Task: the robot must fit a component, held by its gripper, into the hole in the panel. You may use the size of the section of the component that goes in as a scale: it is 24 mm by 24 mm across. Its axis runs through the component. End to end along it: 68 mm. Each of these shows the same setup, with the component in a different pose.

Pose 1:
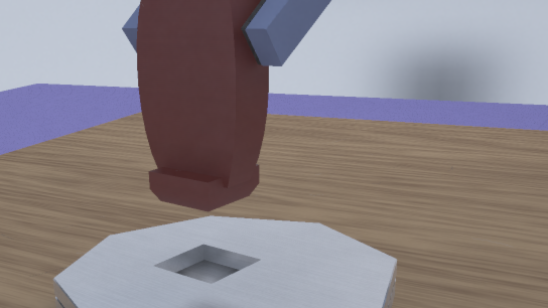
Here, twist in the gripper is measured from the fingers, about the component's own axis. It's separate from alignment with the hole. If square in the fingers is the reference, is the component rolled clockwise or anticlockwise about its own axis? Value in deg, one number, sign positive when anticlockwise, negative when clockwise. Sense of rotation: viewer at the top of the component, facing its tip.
0

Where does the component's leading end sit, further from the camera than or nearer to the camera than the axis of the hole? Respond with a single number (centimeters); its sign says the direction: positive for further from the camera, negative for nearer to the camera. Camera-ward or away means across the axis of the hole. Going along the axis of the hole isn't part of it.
0.00

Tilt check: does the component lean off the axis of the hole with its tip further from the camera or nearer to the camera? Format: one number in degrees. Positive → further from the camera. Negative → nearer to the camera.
0

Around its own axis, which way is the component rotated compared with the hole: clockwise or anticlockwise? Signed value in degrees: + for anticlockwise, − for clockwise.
0

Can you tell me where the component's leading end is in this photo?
[204, 198]

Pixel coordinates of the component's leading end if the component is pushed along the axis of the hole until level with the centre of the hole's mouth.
[207, 262]

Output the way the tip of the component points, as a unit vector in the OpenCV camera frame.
[0.06, 0.92, 0.38]

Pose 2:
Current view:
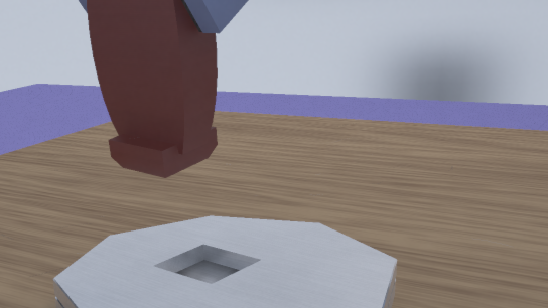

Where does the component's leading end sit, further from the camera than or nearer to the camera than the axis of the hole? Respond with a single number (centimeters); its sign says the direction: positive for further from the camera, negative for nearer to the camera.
0.93

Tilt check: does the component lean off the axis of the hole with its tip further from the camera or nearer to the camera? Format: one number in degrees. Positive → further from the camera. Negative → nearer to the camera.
6

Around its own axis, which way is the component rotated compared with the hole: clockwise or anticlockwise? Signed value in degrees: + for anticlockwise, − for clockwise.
-1

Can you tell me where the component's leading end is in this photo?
[165, 162]

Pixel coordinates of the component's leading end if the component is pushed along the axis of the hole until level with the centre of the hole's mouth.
[170, 254]

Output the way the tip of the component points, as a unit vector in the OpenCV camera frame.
[0.13, 0.87, 0.47]

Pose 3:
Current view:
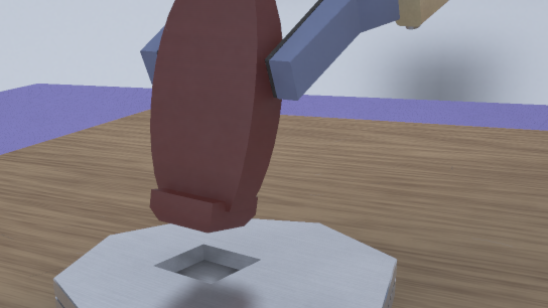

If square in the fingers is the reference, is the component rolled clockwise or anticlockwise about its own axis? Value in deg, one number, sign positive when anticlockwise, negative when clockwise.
-1

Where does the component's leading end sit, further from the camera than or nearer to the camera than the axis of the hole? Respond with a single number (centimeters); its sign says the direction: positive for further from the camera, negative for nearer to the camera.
0.15

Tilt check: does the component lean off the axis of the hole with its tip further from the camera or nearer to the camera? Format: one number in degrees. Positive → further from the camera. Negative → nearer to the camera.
-7

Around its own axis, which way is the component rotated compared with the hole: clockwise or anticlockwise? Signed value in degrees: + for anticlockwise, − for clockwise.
4

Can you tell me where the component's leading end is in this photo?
[201, 223]

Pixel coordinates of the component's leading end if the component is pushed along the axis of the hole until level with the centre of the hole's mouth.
[203, 261]

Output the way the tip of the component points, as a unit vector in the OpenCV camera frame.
[-0.08, 0.96, 0.28]

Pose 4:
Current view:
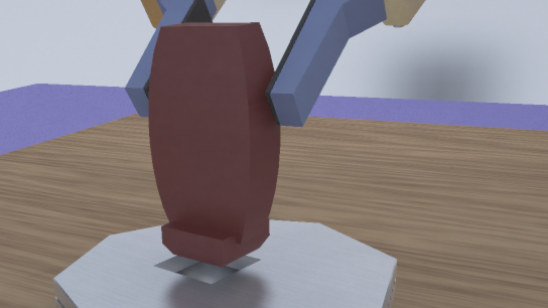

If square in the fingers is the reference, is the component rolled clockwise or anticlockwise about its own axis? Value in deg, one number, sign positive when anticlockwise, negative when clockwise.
-9

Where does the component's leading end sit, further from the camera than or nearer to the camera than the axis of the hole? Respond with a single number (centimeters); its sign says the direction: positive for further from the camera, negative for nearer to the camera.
-0.21

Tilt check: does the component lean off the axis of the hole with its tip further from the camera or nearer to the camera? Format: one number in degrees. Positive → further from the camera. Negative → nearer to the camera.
0

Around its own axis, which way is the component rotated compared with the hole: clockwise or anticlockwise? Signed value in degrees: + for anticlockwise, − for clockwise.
2

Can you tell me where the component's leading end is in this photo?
[216, 251]

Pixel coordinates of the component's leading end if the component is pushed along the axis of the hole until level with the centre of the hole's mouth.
[216, 264]

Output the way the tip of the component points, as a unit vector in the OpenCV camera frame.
[0.07, 0.92, 0.38]

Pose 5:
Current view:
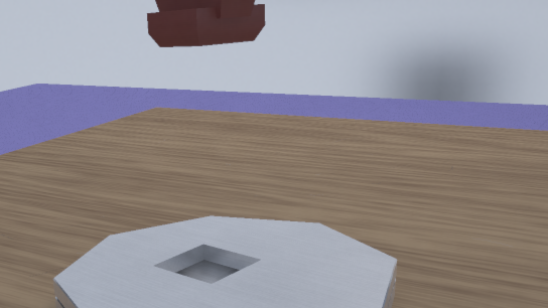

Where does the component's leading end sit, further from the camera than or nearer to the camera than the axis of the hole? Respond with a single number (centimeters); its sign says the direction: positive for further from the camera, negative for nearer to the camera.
0.22

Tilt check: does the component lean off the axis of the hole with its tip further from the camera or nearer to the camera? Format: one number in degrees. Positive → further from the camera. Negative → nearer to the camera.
-4

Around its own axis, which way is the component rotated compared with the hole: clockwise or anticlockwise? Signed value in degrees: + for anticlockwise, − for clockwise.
-11

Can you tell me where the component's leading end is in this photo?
[206, 44]

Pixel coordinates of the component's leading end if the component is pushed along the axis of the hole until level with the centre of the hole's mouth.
[212, 260]

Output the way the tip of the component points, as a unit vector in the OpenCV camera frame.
[0.07, 0.94, 0.32]

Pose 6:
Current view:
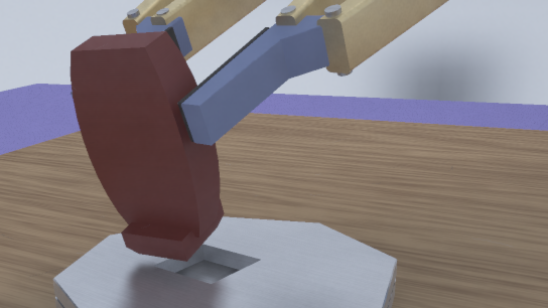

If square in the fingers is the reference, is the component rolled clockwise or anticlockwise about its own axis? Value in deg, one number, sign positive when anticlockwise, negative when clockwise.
9

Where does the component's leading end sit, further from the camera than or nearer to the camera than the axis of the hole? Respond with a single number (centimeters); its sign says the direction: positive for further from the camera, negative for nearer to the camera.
0.82

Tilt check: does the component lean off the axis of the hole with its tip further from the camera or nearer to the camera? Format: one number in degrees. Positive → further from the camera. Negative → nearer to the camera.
13

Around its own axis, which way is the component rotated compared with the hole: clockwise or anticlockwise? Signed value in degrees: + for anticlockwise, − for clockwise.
8

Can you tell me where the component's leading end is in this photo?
[178, 240]

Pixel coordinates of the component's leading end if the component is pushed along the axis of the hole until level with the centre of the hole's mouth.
[178, 254]

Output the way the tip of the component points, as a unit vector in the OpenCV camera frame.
[0.27, 0.79, 0.55]

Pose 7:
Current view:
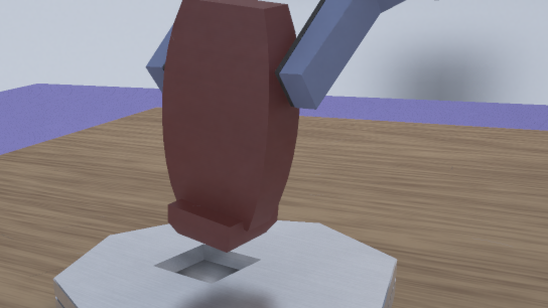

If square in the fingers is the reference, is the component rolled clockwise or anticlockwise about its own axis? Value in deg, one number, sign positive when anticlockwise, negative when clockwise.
0

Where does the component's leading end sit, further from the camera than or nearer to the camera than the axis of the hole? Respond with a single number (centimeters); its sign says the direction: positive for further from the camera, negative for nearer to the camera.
-0.37

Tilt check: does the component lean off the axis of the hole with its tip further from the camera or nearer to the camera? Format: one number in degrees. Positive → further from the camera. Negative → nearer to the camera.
6

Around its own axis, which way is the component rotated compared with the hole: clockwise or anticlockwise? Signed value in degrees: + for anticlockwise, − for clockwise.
1

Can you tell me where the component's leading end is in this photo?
[221, 232]

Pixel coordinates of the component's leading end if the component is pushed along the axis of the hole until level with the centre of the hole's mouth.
[222, 266]

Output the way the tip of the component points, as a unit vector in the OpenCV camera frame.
[0.00, 0.88, 0.48]

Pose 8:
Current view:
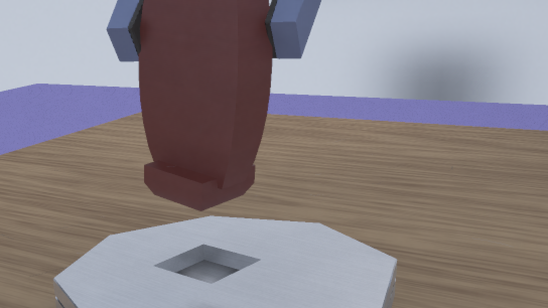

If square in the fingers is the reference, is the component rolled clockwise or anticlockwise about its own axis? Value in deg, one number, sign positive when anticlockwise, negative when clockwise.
-22

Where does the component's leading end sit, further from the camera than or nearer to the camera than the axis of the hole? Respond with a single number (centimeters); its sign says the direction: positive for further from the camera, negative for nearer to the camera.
-0.03

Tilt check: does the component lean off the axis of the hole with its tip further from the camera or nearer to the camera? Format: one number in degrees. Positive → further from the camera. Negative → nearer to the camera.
4

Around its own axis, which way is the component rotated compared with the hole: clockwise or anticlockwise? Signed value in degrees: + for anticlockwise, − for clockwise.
-1

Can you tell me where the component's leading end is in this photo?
[198, 195]

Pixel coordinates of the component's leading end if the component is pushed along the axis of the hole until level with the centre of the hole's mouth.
[201, 263]

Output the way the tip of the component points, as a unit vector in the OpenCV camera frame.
[0.00, 0.89, 0.45]
